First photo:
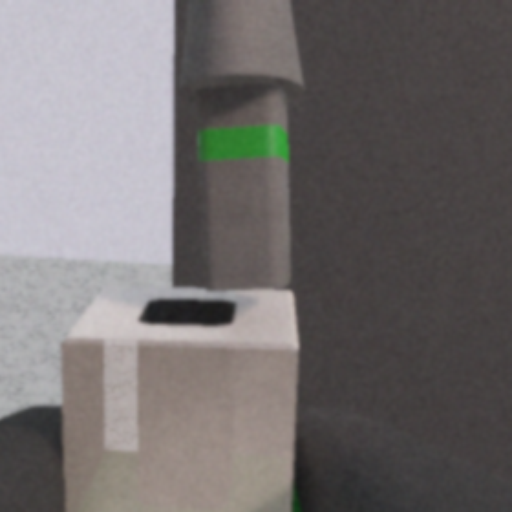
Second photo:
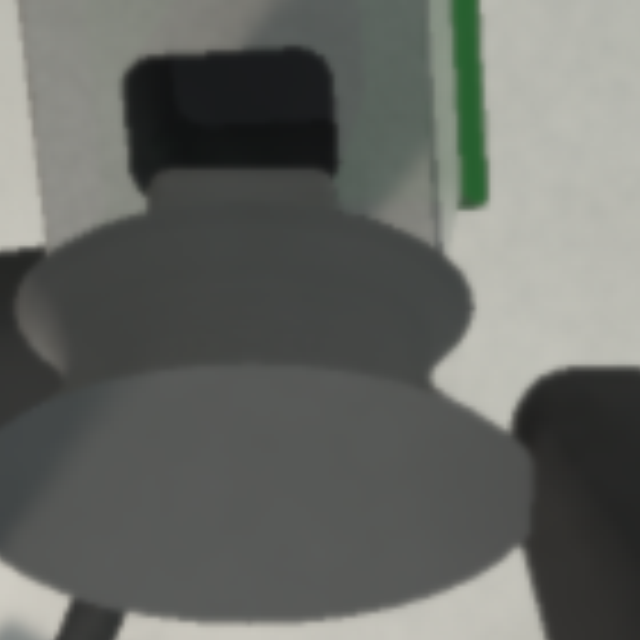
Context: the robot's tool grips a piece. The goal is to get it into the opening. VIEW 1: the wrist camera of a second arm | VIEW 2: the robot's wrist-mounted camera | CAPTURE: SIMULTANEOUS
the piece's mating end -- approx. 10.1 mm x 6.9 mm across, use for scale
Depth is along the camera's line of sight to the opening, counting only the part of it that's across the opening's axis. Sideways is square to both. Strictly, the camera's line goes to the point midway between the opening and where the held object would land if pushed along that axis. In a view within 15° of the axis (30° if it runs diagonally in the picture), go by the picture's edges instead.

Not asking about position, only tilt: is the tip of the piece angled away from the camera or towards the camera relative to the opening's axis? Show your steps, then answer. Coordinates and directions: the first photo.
If it were straight, the piece would be seen about 79° from end-on
It's seen about 87° from end-on
Its rear end leans 87 - 79 = 8° away from the camera, so its tip points towards the camera
=> Towards

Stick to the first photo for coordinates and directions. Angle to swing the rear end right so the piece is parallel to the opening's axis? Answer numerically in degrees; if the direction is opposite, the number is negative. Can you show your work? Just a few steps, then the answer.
Tip at (248, 287)
20 mm back along its center line: (241, 49)
If it were straight, that would be at (256, 45)
The difference has a component of 14.1 px left
At about 12.06 px/mm, that's 14.1 / 12.06 = 1.2 mm
Its rear end leans asin(1.2 / 20) = 3° that way, so its tip points right
=> 3

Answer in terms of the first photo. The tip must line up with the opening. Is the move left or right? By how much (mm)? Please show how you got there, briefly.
Tip at (248, 287), opening at (188, 311)
Gap along the axis ≈ 2.2 mm
Pushed straight in, it lands at (248, 311)
Its miss has a component of 59.2 px right
Scale that way ≈ 11.29 px/mm
Offset = 59.2 / 11.29 = 5.2 mm
=> 5.2 mm left

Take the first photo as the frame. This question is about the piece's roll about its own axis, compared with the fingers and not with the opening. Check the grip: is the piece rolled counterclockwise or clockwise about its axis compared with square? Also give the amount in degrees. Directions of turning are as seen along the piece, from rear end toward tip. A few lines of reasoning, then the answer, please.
Across its tip, its midline runs from (212, 288) to (286, 286)
Square in the fingers, that would run from (212, 288) to (286, 286)
So it's rolled about 0°
=> 0°

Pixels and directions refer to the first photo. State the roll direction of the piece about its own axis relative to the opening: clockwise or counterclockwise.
Clockwise
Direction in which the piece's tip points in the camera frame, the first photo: [0.05, 0.98, 0.18]
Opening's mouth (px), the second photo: (230, 126)
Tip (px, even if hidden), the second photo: (242, 230)
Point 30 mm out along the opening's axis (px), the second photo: (139, 306)
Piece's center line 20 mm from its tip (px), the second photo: (245, 327)
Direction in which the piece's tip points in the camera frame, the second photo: [0.01, -0.33, 0.94]
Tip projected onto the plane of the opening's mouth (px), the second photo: (247, 218)

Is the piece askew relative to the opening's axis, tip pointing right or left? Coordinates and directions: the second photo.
Left

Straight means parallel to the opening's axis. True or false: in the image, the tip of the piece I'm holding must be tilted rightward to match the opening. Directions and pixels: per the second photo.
True

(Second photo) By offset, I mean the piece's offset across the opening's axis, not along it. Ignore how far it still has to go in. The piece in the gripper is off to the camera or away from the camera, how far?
Away from the camera, 4.3 mm.

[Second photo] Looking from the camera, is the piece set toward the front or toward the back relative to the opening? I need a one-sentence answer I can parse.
It is set toward the back.
